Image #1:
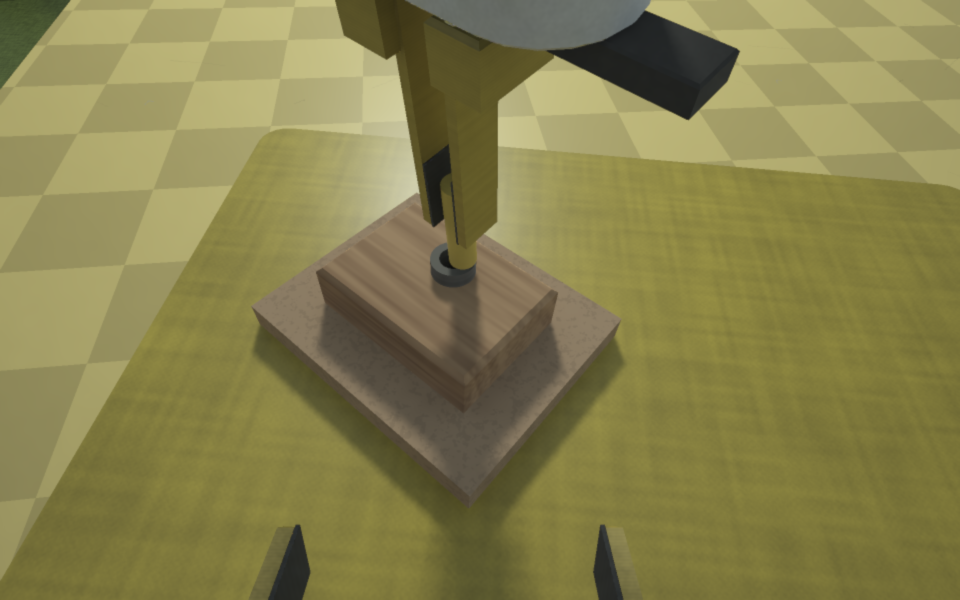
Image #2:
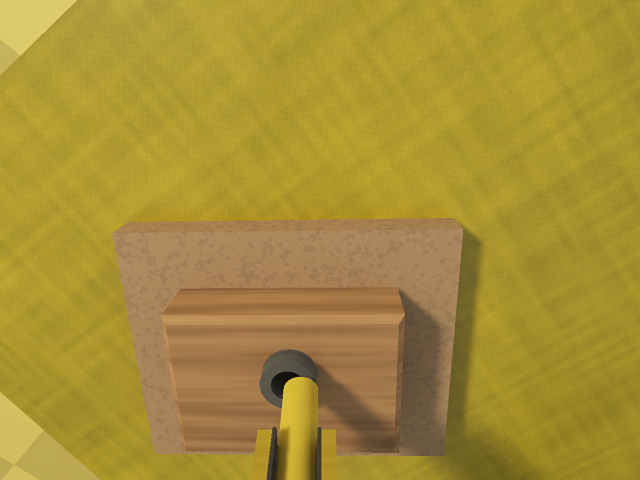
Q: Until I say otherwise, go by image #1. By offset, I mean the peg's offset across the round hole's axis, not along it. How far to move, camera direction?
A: 2 mm away from the camera.
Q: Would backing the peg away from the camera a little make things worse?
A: No
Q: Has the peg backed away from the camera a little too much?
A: No
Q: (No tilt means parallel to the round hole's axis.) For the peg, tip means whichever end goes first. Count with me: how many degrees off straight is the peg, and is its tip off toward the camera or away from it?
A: 7 degrees, away from the camera.
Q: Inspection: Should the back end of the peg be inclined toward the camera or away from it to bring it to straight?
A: The back end should be inclined 7° away from the camera.
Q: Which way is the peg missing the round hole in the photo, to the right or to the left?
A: It's missing it to the right.
